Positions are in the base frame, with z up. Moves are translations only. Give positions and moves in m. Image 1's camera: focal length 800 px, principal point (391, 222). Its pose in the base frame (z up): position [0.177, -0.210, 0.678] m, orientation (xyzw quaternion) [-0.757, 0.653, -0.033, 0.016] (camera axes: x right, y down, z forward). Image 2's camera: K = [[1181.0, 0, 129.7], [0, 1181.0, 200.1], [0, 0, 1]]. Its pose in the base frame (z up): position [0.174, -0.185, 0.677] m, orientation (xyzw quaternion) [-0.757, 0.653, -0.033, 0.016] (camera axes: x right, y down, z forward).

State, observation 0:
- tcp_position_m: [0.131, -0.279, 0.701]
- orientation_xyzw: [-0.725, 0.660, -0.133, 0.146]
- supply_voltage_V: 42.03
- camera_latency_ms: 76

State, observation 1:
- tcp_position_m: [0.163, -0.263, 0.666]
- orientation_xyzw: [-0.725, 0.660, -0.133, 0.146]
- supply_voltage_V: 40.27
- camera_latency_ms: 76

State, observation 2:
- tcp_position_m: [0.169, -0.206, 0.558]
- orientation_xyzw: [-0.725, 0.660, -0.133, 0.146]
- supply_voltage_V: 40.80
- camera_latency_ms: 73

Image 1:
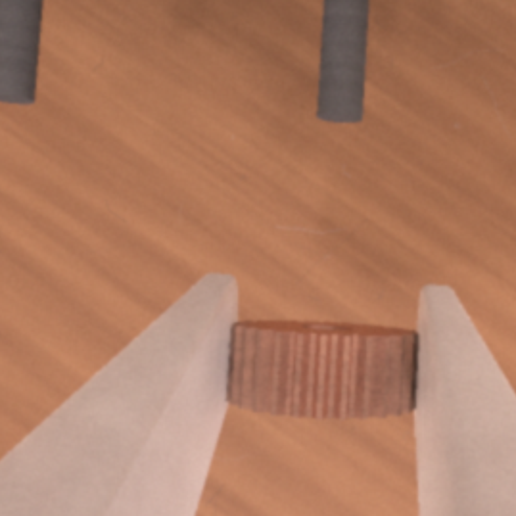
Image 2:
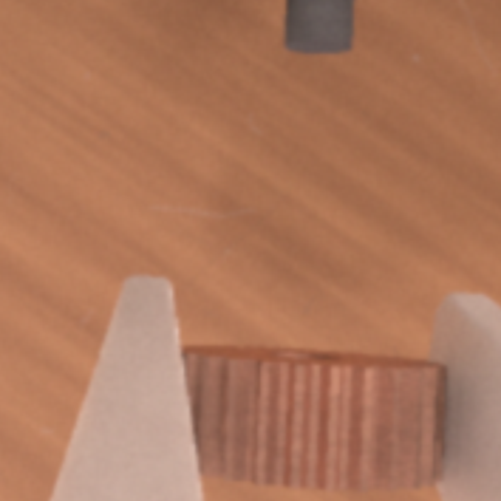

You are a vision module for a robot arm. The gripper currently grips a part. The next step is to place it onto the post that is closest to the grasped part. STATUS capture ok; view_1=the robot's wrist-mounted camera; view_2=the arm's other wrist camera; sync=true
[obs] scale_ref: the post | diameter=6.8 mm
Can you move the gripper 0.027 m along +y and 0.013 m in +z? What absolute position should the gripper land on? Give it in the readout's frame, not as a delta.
[0.169, -0.179, 0.571]
